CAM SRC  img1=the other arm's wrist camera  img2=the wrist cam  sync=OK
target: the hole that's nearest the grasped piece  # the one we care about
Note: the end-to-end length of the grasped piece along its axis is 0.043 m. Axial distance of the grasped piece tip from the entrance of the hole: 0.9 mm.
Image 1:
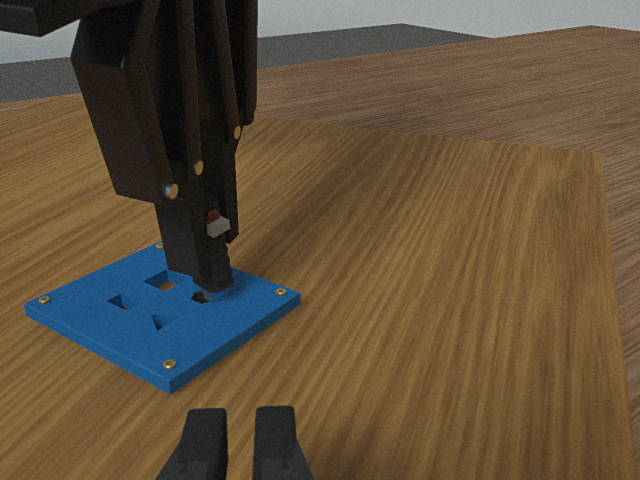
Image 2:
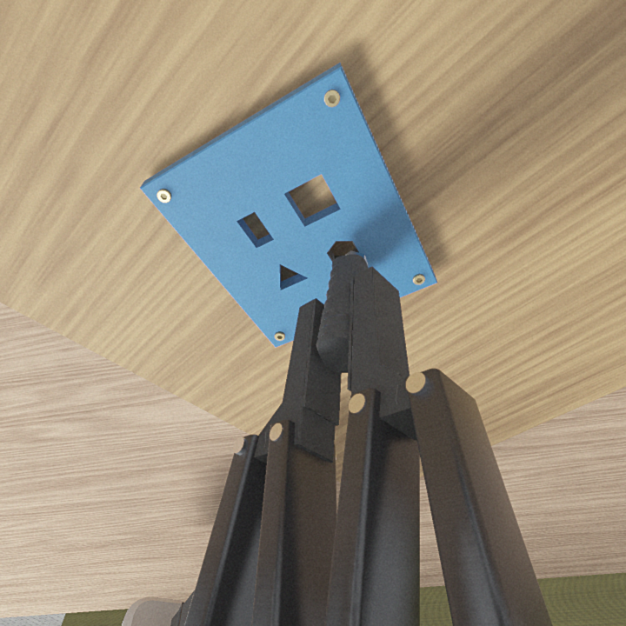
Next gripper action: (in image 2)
Swing the grasped piece's rear end 9° right and 3° closer to the camera, pivoting on its leading end. Turn it 9° counterclockwise, as seen from its rear end. Move the grasped piece 3.5 mm left and 3.3 mm closer to the camera. Then push it straight in.
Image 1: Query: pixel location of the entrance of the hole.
(204, 296)
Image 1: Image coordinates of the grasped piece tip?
(216, 295)
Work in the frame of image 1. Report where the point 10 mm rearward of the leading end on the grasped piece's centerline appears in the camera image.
(212, 274)
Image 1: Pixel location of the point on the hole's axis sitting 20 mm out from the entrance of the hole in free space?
(201, 250)
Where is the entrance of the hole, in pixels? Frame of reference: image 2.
(343, 253)
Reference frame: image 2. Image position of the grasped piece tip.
(354, 261)
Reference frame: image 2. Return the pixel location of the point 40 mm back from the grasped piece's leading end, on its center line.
(342, 348)
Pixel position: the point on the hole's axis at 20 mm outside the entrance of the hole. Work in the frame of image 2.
(346, 288)
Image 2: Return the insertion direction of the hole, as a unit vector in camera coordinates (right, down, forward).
[0.00, -0.65, 0.76]
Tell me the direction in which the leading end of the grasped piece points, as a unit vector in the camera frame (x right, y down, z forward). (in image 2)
[0.15, -0.70, 0.70]
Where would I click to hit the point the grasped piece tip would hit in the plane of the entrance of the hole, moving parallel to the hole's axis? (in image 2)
(354, 260)
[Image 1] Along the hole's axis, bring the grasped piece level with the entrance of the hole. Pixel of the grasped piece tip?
(216, 297)
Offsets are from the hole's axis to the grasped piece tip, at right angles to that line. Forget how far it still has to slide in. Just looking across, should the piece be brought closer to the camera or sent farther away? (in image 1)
farther away
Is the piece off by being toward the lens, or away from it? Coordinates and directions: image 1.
Toward the lens, 1.6 mm.
